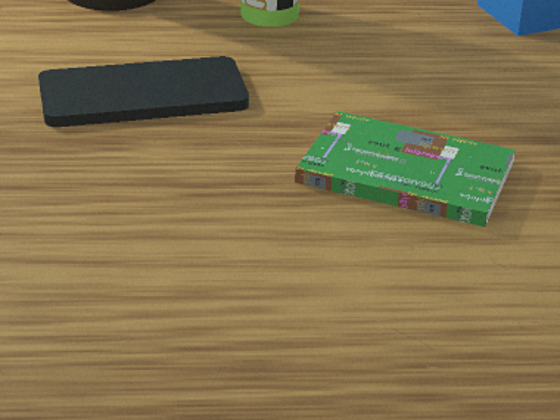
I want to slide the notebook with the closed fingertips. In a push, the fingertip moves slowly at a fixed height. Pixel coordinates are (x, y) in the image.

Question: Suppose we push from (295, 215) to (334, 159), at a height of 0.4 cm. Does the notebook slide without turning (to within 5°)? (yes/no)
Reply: no
